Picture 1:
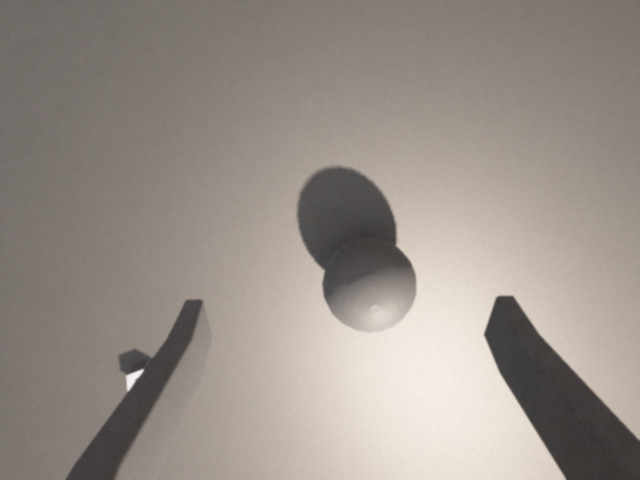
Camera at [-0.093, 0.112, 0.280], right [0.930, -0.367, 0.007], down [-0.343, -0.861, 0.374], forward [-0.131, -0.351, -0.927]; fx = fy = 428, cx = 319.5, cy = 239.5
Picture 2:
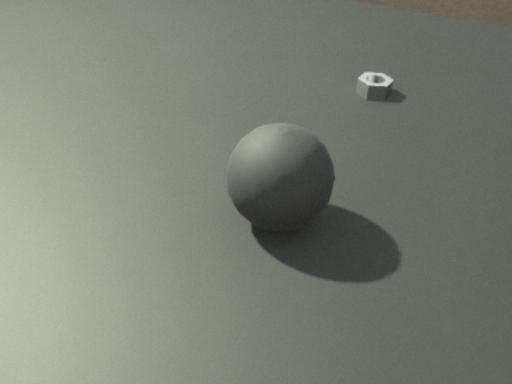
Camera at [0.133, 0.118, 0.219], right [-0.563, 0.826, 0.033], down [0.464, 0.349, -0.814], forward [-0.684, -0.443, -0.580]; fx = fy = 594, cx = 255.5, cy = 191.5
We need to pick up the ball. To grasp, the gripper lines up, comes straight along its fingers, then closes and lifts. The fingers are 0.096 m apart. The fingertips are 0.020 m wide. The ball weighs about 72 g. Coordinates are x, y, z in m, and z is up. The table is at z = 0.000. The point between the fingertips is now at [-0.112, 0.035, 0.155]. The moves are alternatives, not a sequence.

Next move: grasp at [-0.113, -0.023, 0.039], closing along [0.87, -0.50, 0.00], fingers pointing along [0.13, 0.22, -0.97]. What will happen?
It's held firmly, and lifts cleanly.

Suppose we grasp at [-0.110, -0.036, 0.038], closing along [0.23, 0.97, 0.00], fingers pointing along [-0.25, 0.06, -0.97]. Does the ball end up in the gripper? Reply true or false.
true

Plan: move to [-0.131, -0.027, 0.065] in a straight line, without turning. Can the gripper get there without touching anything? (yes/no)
yes

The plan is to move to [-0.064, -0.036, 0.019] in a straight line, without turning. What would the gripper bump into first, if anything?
The ball

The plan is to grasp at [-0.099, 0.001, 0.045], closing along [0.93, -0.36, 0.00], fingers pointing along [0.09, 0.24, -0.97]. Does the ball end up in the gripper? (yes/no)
no

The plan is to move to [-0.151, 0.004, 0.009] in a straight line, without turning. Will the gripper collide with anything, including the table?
Yes.

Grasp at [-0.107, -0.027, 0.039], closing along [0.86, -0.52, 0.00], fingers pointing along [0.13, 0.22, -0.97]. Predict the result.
It's held firmly, and lifts cleanly.

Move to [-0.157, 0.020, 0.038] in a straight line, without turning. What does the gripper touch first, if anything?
The ball

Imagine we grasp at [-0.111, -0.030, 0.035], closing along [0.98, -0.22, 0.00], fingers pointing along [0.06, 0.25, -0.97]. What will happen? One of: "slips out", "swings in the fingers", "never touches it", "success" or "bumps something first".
success
